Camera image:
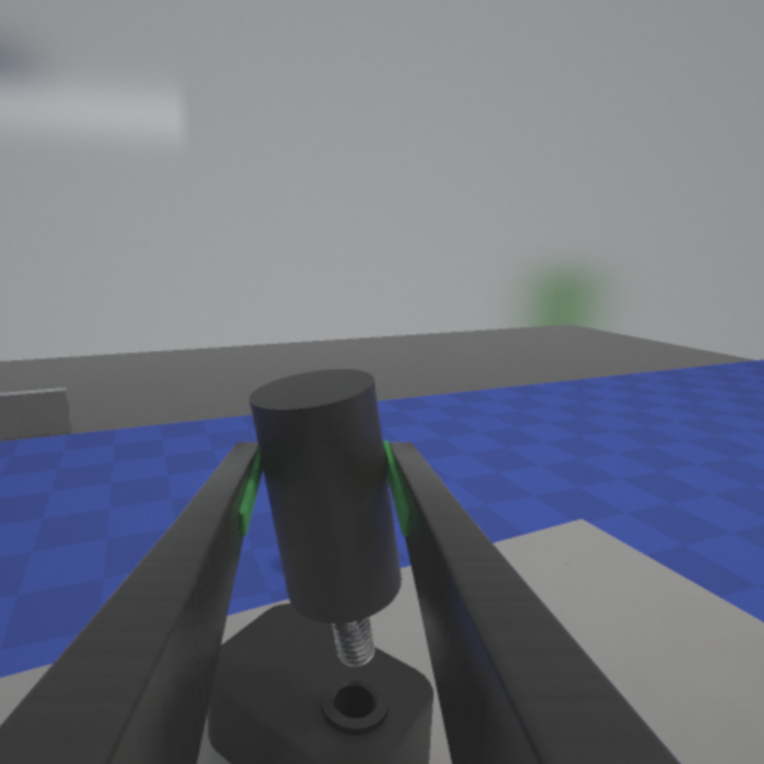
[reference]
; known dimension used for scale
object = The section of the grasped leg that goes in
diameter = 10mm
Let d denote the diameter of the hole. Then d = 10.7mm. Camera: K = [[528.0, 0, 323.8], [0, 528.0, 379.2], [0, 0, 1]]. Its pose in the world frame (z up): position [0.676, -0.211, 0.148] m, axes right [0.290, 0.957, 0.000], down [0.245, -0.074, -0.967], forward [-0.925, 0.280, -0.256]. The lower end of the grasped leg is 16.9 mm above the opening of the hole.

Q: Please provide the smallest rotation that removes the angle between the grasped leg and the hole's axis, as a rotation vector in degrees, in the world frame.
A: [-9, 2, 0]

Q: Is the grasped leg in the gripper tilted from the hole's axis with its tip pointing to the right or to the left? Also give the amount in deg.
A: right, 9°

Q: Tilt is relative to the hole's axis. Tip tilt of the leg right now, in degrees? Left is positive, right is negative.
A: -9°

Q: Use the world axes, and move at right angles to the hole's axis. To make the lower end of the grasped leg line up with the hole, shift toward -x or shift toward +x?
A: -x

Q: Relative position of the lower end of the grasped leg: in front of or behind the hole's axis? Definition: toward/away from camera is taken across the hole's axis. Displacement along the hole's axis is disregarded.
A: in front

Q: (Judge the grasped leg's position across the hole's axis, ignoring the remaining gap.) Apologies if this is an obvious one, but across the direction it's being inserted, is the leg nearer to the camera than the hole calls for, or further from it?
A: nearer

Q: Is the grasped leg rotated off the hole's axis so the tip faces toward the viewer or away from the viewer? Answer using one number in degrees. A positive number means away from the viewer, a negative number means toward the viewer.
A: 1

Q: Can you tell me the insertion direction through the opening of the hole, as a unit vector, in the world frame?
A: [0.00, 0.00, -1.00]

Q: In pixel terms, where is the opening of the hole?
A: [354, 698]

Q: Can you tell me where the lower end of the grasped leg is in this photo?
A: [356, 652]

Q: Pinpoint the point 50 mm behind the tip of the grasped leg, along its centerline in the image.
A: [326, 478]

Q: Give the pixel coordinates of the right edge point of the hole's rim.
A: [374, 699]

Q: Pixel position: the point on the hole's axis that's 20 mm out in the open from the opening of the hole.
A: [355, 636]

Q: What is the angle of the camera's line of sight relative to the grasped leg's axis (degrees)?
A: 47°

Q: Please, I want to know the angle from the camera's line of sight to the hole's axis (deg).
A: 44°

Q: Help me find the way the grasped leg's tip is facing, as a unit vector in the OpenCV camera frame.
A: [0.15, 0.95, 0.27]

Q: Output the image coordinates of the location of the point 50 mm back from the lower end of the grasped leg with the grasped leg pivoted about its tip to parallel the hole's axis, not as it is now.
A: [359, 475]

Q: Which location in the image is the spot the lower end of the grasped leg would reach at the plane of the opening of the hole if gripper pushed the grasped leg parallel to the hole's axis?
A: [355, 705]

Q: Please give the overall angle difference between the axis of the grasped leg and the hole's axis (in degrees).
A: 9°
